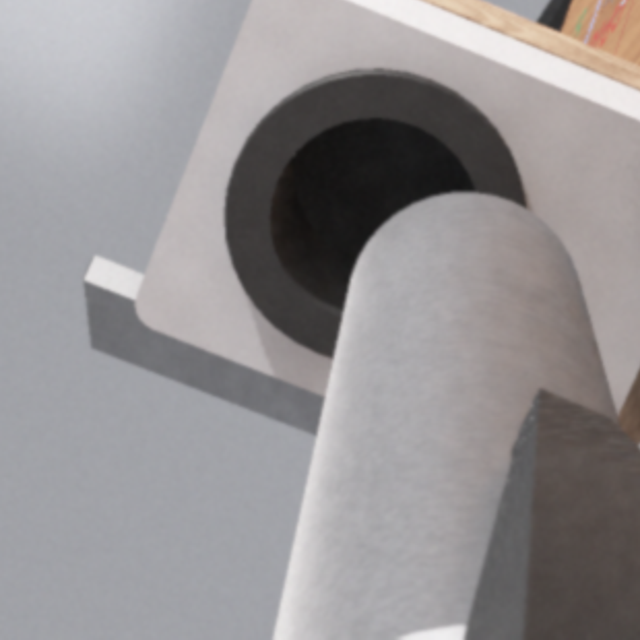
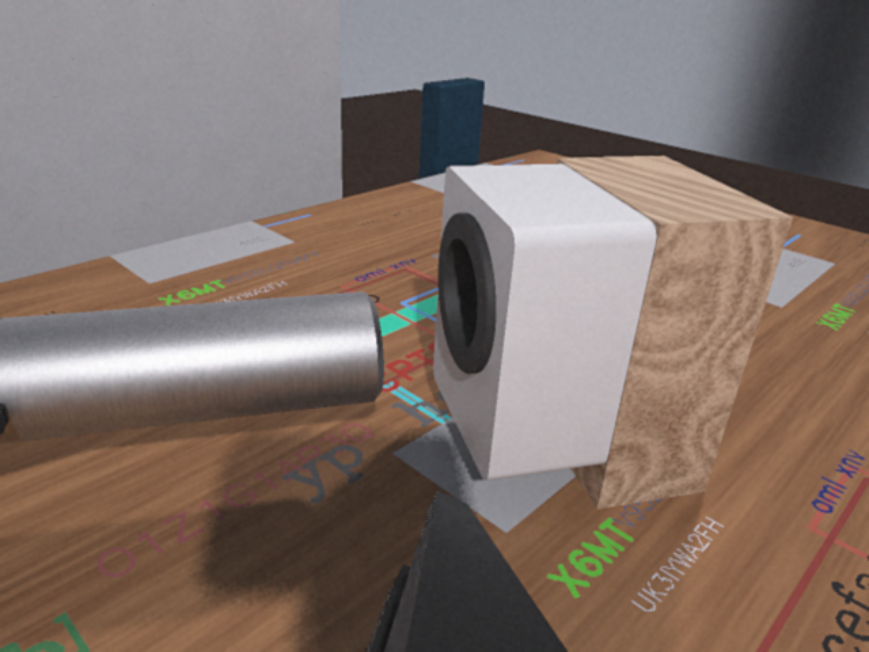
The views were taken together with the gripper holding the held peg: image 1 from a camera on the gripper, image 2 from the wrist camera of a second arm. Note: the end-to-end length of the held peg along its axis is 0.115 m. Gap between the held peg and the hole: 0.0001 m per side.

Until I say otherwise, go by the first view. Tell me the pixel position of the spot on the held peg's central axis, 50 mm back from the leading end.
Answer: [469, 450]
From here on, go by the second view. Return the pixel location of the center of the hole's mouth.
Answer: [459, 294]
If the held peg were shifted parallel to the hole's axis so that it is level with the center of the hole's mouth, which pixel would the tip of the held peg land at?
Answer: [456, 338]
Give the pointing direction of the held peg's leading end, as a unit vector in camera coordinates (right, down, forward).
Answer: [0.97, -0.09, 0.24]
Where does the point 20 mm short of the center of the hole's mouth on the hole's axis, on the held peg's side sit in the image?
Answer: [388, 299]
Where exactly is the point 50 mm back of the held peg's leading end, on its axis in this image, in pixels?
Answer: [185, 363]
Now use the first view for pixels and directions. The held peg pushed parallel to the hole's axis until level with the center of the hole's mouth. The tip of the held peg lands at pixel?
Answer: [464, 254]
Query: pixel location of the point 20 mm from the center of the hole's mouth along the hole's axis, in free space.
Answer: [367, 257]
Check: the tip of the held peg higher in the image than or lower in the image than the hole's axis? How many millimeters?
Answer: Lower, 5 mm
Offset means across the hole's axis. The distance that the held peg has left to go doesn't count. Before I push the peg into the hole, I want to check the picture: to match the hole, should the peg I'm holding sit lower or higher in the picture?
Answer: higher
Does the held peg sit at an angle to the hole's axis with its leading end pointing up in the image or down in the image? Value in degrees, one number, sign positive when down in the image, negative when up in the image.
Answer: -0.4
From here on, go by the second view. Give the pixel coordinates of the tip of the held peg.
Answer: [374, 346]
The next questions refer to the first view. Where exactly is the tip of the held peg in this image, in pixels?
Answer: [465, 301]
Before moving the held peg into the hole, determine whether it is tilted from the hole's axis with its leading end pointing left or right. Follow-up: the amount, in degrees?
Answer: Left, 0.3 degrees
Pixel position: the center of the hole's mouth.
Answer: [375, 221]
